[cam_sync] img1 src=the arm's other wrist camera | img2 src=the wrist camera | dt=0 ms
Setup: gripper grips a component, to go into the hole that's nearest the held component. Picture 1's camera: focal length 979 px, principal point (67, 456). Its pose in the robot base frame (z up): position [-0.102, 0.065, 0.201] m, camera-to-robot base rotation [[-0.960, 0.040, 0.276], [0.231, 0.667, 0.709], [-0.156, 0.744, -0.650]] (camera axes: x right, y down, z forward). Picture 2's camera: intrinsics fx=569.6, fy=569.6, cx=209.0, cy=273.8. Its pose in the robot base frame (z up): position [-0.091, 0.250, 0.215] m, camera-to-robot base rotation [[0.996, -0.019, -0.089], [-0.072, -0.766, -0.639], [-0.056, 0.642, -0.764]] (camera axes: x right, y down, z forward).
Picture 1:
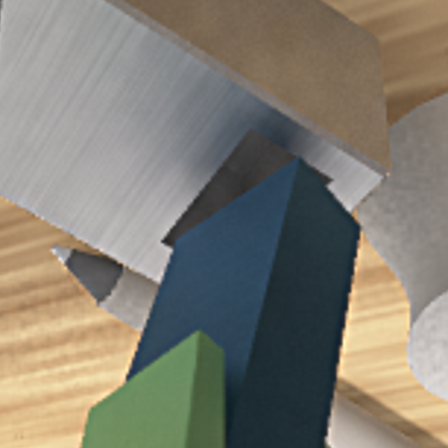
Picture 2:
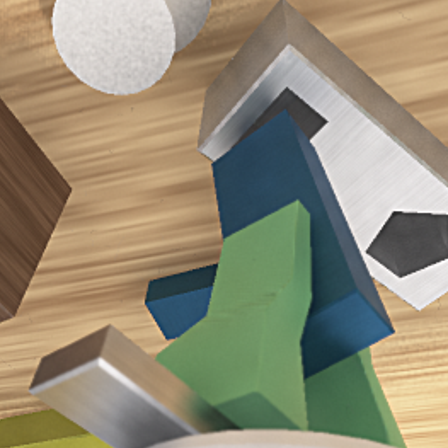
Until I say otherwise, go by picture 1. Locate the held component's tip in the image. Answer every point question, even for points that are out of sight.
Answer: (265, 231)
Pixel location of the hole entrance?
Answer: (242, 212)
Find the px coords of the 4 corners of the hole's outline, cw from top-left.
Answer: (250, 128), (333, 179), (236, 284), (160, 242)
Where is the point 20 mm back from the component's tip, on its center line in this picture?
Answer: (246, 304)
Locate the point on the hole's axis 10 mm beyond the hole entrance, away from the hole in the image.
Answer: (240, 245)
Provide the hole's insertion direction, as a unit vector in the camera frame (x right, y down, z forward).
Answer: [0.16, -0.74, 0.65]
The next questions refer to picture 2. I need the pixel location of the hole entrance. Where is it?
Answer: (276, 137)
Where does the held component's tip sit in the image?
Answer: (262, 155)
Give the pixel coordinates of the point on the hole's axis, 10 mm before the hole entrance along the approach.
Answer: (277, 152)
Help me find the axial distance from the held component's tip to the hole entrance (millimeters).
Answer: 8.5
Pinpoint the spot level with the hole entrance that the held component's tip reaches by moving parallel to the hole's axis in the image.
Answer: (262, 141)
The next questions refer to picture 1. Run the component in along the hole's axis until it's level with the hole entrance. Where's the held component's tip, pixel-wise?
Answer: (267, 202)
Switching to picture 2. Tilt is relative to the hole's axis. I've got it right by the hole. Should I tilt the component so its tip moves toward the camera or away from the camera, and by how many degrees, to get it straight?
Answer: Tip away from the camera, 2°
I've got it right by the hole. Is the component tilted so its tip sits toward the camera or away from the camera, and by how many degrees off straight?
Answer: Tip toward the camera, 2°
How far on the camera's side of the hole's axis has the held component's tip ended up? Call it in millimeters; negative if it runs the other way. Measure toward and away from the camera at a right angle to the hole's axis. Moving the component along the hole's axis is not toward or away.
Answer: -1.2
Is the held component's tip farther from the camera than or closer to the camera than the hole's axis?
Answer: farther
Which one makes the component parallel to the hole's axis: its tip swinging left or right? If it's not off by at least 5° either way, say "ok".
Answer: right
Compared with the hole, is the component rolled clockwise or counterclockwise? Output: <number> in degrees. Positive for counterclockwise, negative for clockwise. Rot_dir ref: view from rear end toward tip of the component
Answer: -14
